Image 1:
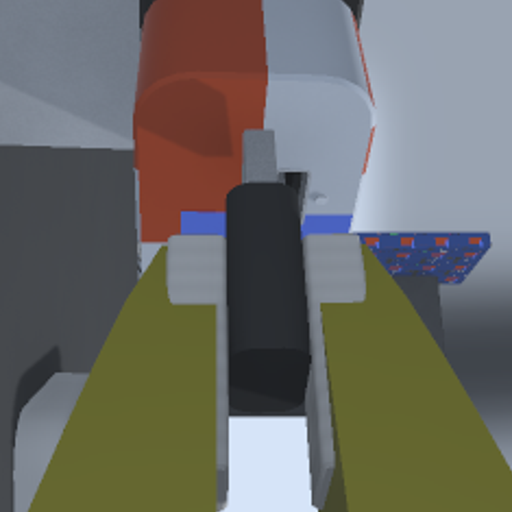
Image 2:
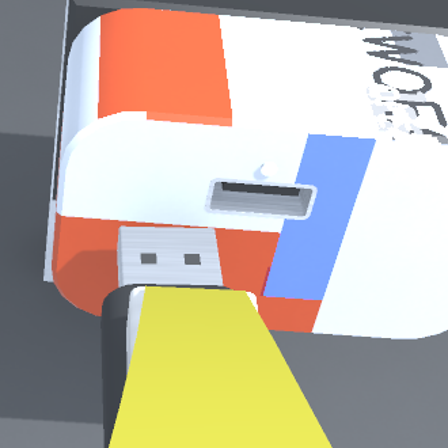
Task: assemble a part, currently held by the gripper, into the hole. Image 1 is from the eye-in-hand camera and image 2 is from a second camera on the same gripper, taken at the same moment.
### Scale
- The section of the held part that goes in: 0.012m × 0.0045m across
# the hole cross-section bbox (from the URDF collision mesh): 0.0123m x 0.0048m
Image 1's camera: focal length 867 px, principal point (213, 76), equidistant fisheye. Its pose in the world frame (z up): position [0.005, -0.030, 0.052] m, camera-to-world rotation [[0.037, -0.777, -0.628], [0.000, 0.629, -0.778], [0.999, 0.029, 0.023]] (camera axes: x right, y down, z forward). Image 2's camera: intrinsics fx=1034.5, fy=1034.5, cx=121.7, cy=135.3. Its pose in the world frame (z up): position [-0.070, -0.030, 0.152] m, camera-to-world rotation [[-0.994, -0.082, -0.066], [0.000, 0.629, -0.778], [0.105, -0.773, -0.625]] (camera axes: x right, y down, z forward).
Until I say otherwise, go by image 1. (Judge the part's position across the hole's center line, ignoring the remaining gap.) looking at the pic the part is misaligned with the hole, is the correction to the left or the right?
to the right

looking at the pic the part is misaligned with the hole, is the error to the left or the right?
to the left

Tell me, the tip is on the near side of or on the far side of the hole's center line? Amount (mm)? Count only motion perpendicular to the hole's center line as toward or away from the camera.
near side, 12 mm

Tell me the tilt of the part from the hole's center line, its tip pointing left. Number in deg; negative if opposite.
0

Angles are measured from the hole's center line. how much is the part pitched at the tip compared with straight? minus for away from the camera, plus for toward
+2°

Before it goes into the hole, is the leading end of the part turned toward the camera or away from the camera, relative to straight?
toward
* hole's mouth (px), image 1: (289, 198)
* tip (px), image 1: (257, 157)
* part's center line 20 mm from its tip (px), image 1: (262, 264)
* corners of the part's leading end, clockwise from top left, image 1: (243, 128), (274, 128), (270, 183), (241, 183)
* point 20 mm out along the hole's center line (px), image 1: (297, 298)
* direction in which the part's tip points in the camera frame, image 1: [0.00, -0.66, 0.75]
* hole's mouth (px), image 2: (260, 199)
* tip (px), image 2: (165, 238)
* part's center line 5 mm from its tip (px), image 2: (168, 267)
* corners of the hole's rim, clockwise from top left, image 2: (215, 180), (313, 188), (305, 216), (209, 209)
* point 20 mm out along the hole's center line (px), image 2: (279, 322)
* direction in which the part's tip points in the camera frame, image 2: [-0.04, -0.63, 0.78]
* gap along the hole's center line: 2 mm
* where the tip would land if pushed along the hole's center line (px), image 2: (164, 227)
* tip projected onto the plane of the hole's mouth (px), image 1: (257, 147)

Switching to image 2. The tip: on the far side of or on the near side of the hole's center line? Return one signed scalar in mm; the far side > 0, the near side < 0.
3
